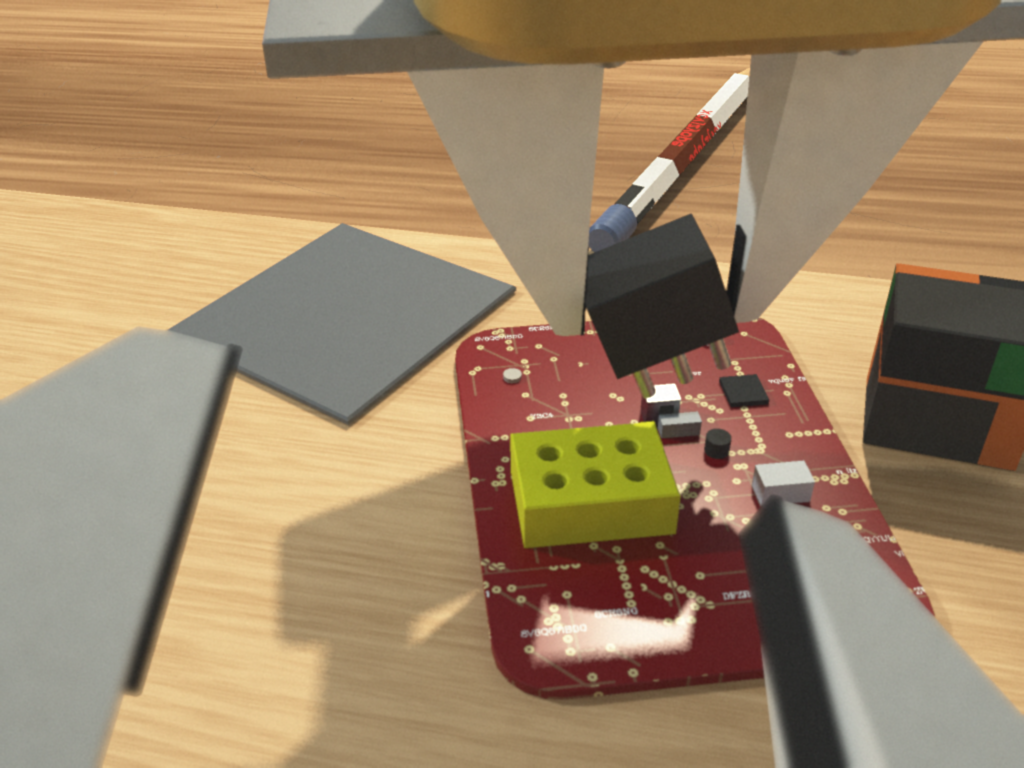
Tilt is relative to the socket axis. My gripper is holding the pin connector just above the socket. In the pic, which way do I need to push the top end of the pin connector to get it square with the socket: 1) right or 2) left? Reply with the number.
1

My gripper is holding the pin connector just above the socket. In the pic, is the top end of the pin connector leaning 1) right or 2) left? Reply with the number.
2

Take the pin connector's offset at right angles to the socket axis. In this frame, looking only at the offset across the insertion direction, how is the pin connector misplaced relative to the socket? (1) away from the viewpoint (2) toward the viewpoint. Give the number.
1

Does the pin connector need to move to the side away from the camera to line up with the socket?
No

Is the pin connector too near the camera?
No

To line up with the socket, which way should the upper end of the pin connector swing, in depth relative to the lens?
Away from the lens

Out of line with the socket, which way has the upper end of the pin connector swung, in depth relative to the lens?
Toward the lens

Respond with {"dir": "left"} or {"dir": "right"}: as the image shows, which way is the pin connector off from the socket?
{"dir": "right"}
